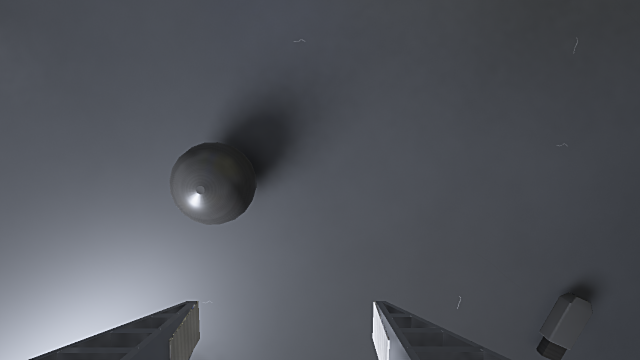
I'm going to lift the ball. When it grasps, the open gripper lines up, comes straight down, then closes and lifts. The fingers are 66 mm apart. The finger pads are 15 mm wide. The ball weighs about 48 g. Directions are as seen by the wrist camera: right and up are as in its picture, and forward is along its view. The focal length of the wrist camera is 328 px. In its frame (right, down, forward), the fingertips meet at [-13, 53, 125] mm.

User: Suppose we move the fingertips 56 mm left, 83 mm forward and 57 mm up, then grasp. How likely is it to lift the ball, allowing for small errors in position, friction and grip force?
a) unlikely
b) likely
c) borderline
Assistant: b

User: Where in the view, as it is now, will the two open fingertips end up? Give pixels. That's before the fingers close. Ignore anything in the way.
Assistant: [157, 173] and [262, 174]

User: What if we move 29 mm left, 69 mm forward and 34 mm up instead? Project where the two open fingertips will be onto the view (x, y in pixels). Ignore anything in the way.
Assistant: [192, 211] and [305, 212]

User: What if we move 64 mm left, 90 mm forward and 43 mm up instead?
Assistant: [151, 194] and [252, 195]

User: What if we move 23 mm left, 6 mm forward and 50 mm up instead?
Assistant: [146, 188] and [313, 189]

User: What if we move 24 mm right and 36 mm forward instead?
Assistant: [276, 288] and [410, 288]

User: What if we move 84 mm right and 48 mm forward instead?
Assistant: [392, 280] and [516, 280]

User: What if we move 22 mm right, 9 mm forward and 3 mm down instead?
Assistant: [261, 317] and [422, 317]

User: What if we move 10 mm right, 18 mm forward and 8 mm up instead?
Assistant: [237, 283] and [389, 283]
